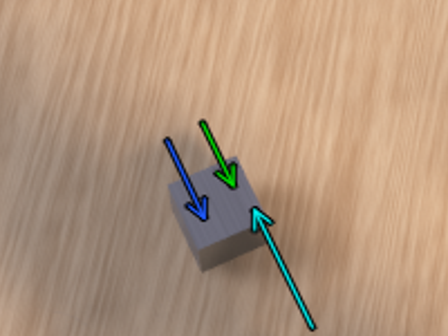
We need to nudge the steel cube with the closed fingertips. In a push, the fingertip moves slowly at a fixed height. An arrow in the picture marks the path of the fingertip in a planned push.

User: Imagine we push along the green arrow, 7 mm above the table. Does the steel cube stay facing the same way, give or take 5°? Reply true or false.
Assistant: false

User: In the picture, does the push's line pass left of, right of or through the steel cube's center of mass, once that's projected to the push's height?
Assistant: Right of it
